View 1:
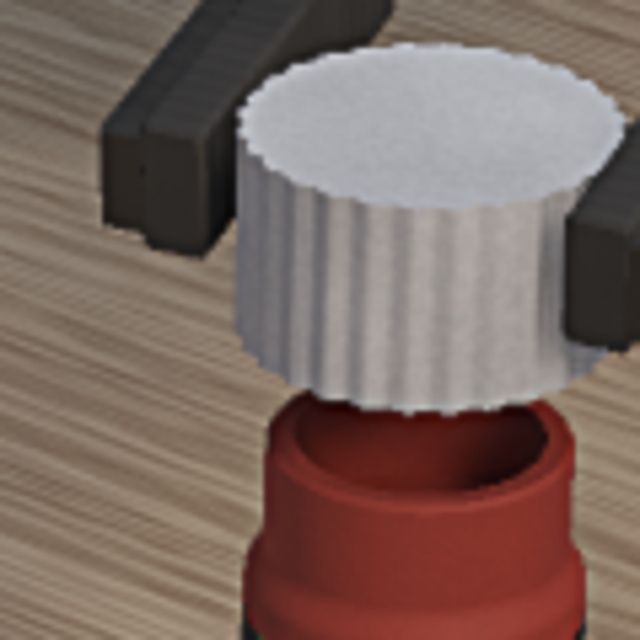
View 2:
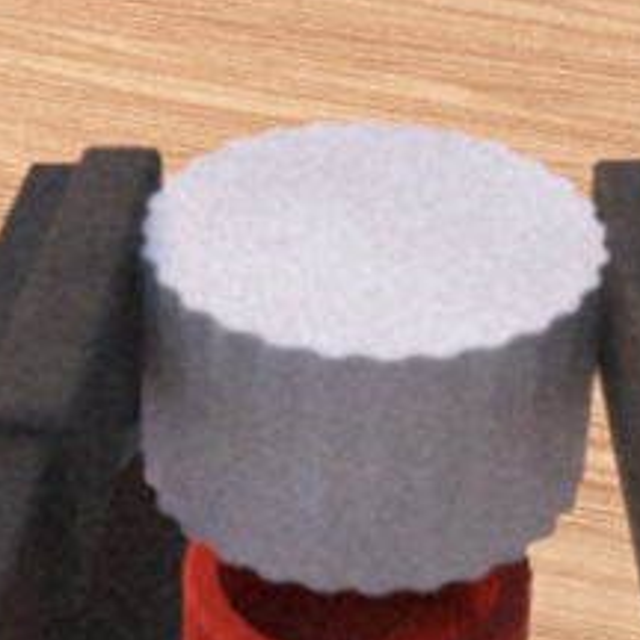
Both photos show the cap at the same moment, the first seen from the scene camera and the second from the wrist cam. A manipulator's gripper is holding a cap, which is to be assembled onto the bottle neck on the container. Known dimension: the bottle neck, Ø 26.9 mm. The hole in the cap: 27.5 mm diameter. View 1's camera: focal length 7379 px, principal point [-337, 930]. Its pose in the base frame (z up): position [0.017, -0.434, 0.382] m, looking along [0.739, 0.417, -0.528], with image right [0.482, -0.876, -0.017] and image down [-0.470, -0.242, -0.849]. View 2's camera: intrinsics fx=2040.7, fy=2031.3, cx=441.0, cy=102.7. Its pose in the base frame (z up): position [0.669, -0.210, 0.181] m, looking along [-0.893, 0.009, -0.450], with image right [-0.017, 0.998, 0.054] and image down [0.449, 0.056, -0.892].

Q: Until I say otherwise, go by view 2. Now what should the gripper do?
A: It's lined up and straight, so guide it straight on.
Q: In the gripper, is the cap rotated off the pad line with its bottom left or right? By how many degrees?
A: 1 deg left
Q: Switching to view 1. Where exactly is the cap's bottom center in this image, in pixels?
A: [424, 324]
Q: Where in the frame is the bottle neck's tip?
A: [420, 434]
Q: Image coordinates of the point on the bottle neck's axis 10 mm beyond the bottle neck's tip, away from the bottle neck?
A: [424, 332]
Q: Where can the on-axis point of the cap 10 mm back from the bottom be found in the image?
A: [428, 221]
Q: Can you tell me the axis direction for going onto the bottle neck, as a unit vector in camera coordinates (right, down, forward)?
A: [0.02, 0.85, 0.53]
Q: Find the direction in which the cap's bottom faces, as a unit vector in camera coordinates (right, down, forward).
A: [0.02, 0.85, 0.53]
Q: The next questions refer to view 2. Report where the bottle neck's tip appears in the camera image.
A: [359, 563]
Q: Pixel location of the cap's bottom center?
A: [364, 447]
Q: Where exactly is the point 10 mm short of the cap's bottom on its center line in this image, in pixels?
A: [370, 336]
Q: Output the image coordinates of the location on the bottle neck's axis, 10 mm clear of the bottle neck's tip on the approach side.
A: [364, 459]
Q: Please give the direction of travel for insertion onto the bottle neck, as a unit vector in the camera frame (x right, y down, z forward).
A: [-0.05, 0.89, 0.45]
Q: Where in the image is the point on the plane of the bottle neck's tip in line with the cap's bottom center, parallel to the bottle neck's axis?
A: [359, 562]
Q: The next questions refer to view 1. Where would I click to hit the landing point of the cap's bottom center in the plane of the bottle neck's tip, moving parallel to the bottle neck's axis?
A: [419, 435]
